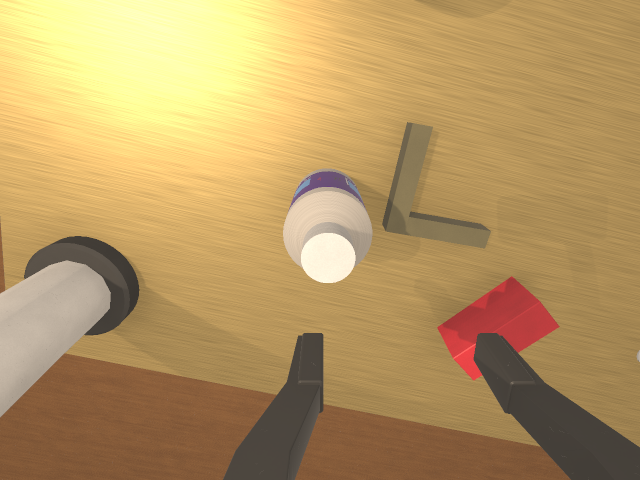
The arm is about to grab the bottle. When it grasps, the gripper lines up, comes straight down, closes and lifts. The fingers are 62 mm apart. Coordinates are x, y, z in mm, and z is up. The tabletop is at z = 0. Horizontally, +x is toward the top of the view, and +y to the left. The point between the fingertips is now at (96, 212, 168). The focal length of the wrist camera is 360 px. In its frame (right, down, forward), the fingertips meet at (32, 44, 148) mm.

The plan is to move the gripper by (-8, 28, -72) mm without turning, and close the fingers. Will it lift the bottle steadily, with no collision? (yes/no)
no
